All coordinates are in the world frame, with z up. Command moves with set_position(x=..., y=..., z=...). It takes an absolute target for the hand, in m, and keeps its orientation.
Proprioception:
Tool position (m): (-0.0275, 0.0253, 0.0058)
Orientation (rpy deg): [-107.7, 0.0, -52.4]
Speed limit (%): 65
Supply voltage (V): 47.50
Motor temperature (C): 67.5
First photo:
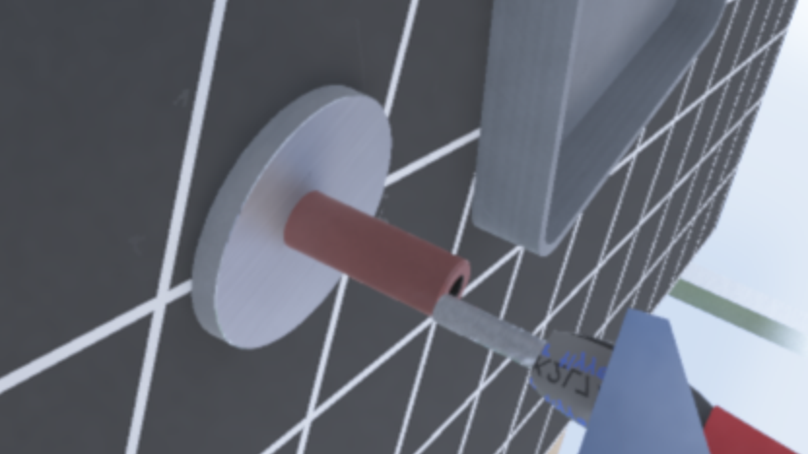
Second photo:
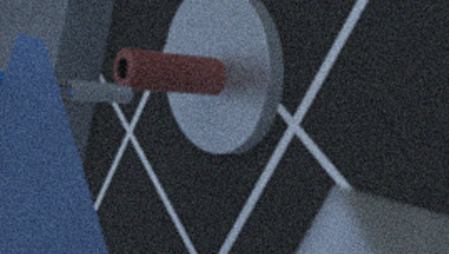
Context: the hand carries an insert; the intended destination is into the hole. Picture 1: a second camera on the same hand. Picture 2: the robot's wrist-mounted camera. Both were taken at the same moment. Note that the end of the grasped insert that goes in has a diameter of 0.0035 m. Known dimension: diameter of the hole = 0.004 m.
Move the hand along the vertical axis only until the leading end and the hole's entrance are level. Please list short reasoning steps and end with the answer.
Now at (-0.0275, 0.0253, 0.0058)
Move by (0.0000, 0.0000, -0.0011)
x: -0.0275 + 0.0000 = -0.0275
y: 0.0253 + 0.0000 = 0.0253
z: 0.0058 - 0.0011 = 0.0047
Final answer: set_position(x=-0.0275, y=0.0253, z=0.0047)

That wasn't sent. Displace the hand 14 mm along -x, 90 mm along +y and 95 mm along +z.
set_position(x=-0.0415, y=0.1153, z=0.1008)
